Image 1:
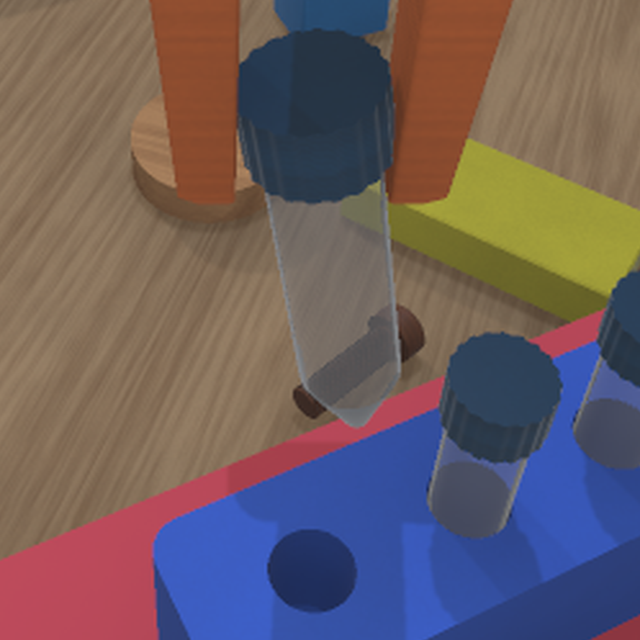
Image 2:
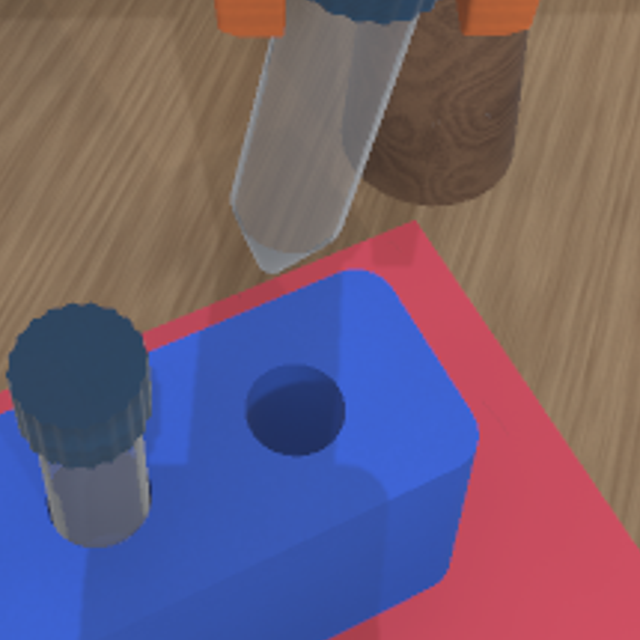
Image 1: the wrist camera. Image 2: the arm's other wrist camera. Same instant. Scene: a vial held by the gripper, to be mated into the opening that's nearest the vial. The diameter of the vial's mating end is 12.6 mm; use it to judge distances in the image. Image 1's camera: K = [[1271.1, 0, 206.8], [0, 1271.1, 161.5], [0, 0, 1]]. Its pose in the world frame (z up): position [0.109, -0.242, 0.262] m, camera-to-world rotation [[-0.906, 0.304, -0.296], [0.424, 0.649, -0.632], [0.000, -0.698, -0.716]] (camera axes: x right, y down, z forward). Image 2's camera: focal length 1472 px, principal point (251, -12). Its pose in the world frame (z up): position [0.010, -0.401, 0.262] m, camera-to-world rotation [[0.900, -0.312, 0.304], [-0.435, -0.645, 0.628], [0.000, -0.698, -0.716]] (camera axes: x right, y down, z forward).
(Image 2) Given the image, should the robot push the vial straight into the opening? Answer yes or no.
No. Swing the vial's tail end 9.2 degrees to the left, pivoting on its tip. Shift the vial 3.5 mm to the right and 2.3 mm further from the camera. Then slide it straight in.
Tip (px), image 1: (356, 417)
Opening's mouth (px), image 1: (312, 569)
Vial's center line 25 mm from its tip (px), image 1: (340, 296)
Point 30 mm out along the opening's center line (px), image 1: (325, 464)
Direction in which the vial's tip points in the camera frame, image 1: [0.16, 0.70, 0.70]
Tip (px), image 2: (270, 261)
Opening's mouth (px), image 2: (295, 409)
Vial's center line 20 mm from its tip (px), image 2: (303, 155)
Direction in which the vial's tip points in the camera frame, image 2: [-0.16, 0.68, 0.72]
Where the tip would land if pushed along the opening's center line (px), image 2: (268, 424)
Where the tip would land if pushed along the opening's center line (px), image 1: (335, 556)

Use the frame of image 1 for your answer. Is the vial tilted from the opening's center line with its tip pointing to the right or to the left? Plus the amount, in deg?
9.1 degrees right

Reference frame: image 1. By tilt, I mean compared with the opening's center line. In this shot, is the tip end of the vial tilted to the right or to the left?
It's tilted to the right.
